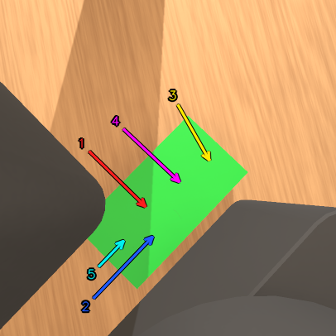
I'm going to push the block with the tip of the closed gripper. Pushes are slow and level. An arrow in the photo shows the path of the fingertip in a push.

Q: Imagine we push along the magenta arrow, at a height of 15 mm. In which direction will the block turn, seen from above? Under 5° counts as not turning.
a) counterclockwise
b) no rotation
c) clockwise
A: c
